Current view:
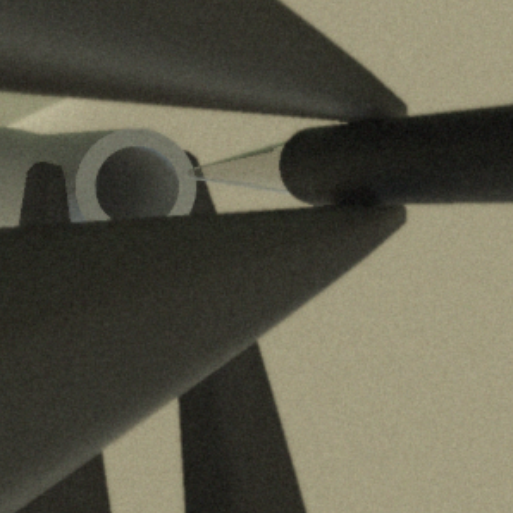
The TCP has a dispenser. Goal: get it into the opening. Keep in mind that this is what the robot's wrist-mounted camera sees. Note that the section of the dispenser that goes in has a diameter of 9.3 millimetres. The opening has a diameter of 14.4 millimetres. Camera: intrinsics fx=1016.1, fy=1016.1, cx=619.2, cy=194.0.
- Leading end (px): (193, 173)
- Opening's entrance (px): (138, 186)
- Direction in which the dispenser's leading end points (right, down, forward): [-0.71, 0.01, 0.70]
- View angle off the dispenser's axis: 23°
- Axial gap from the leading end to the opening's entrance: 9.9 mm
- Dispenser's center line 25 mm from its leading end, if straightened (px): (266, 174)
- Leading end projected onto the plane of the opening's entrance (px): (167, 173)
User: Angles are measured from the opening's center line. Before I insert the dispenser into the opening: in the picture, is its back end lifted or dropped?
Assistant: Lifted
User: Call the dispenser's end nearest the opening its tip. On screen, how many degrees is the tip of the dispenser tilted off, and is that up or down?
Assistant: 2°, down
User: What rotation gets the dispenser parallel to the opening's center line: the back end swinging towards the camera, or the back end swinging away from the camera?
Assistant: Away
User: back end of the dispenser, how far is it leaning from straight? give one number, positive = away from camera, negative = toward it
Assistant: -2°
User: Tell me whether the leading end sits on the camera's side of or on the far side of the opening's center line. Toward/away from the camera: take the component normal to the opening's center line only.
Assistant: Far side
